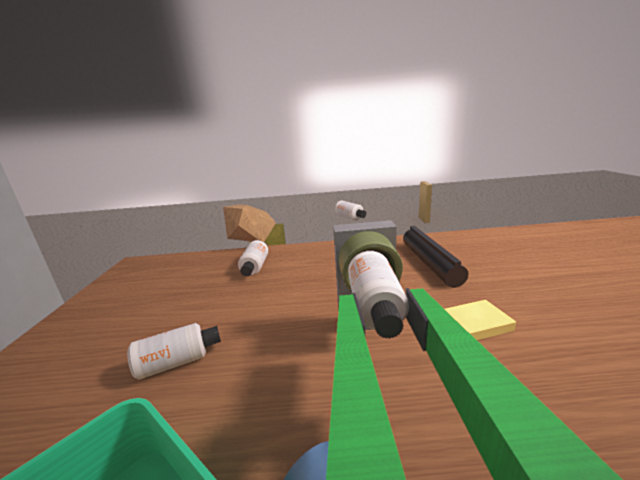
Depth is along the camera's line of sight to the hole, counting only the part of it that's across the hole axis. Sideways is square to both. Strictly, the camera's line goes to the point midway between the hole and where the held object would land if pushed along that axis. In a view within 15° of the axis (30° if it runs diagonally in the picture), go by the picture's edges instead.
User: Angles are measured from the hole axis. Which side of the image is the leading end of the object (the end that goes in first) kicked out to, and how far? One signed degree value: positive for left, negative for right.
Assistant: -2°
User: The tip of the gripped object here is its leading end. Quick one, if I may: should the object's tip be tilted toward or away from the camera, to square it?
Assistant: Toward
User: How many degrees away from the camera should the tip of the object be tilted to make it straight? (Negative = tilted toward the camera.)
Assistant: -2°
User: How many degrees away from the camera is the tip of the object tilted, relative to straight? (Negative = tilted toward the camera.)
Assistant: 2°
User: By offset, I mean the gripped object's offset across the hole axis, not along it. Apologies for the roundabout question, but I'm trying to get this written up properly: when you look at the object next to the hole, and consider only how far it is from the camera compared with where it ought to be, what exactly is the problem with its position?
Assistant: It's too close to the camera
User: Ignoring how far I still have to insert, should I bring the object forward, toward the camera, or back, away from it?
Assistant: I should bring it back.
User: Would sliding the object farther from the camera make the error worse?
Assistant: No
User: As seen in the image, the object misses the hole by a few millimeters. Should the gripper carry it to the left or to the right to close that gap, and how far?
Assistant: To the right, 2.0 mm
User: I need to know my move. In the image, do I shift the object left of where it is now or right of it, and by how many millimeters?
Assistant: Right of it, 2.0 mm
